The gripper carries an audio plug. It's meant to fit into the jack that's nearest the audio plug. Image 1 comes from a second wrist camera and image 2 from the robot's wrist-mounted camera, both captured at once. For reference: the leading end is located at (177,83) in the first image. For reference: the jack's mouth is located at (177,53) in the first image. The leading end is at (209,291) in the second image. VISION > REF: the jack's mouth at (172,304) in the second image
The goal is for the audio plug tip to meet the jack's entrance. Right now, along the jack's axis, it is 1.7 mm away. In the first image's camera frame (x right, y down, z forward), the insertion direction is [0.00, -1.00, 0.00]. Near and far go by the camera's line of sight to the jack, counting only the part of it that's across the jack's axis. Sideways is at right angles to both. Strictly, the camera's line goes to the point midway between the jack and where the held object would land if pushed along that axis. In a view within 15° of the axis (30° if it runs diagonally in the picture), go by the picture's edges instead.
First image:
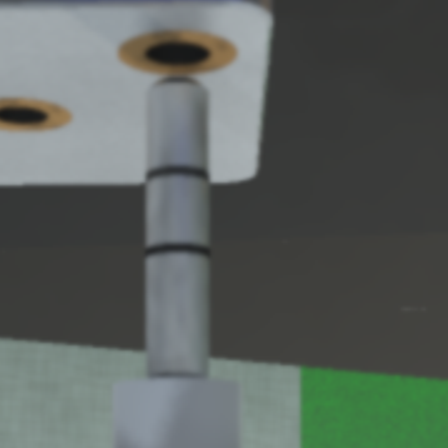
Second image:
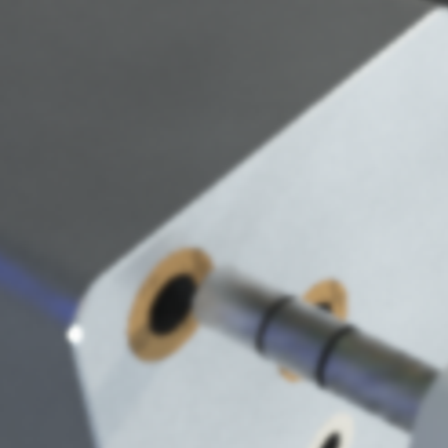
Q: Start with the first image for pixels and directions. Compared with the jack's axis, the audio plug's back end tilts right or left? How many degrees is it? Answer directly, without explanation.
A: 0°
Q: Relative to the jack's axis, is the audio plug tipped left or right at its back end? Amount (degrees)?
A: 0°
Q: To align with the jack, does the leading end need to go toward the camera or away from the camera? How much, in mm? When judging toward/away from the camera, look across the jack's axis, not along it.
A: 3.4 mm toward
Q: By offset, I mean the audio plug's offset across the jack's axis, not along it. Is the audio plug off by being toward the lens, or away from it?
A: Away from the lens, 3.4 mm.
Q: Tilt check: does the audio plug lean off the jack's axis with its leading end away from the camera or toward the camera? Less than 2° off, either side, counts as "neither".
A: neither
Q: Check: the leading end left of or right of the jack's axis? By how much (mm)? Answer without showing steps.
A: 0.0 mm
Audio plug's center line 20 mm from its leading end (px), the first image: (177,284)
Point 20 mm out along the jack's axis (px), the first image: (177,260)
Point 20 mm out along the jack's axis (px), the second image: (328,387)
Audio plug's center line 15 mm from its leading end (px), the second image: (326,351)
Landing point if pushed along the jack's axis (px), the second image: (196,284)
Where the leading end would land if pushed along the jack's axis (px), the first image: (177,66)
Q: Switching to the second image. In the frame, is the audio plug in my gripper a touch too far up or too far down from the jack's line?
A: up
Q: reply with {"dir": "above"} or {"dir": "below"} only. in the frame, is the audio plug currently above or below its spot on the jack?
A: {"dir": "above"}
